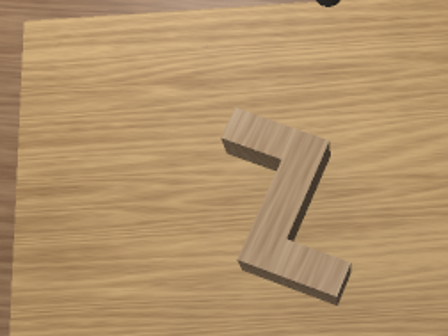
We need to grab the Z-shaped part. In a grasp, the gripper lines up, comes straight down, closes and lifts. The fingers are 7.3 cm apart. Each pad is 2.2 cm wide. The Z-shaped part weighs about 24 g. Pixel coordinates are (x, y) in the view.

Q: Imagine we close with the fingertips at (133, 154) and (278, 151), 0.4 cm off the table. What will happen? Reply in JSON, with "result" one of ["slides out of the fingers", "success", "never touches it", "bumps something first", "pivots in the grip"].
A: {"result": "bumps something first"}
